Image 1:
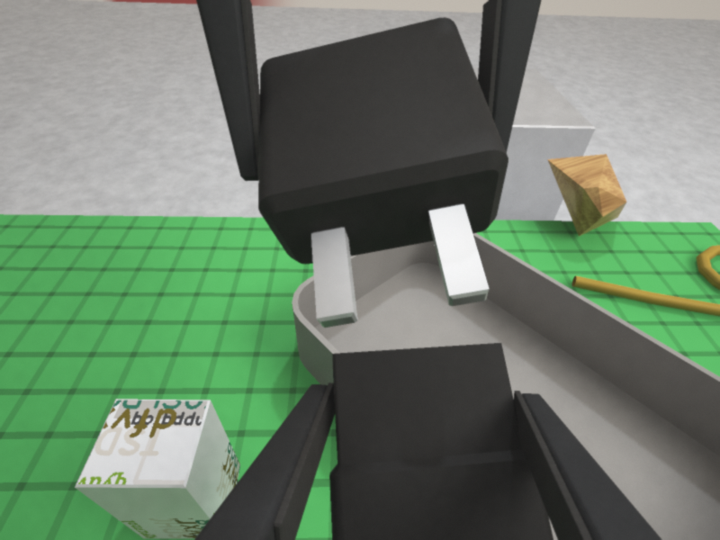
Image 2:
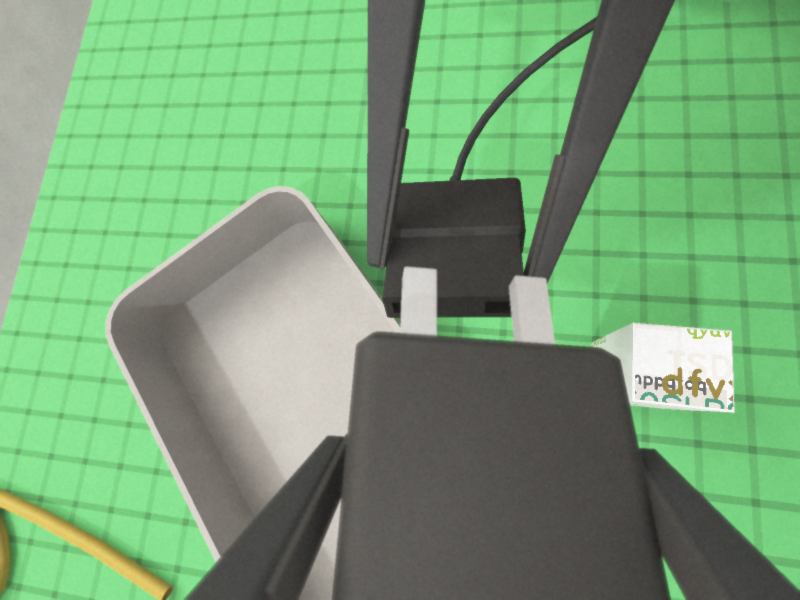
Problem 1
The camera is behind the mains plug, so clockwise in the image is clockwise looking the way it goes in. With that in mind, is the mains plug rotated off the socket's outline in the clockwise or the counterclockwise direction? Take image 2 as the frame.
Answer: It's rotated off in the clockwise direction.

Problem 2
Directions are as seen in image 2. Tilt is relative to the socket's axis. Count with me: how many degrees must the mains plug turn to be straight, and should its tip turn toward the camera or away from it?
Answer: 6 degrees, away from the camera.

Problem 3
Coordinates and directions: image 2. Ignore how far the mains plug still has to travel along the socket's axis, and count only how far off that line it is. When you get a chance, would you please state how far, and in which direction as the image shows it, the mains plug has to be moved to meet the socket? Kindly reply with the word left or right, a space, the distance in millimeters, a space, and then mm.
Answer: left 4 mm

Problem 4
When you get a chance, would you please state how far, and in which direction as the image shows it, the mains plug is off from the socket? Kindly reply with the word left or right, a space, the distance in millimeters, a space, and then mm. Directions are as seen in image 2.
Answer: right 4 mm

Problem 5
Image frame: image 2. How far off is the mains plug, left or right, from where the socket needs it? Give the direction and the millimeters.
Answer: 4 mm right

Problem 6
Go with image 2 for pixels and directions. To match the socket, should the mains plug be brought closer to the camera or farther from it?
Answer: Farther

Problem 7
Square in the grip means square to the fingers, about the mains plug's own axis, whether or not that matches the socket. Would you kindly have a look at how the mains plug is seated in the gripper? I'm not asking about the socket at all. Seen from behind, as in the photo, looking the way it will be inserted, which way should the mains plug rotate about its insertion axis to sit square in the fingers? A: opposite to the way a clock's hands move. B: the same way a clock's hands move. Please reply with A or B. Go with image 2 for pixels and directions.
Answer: A

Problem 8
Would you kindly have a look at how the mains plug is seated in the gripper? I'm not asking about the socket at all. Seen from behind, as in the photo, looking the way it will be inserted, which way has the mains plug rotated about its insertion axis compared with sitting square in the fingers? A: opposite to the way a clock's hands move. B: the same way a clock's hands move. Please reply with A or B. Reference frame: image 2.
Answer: B

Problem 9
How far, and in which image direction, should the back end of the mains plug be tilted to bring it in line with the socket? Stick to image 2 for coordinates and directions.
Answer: 2° to the left

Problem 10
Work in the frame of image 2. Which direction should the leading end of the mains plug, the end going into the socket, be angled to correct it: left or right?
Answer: right

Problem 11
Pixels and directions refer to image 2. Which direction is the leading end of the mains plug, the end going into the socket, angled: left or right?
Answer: left
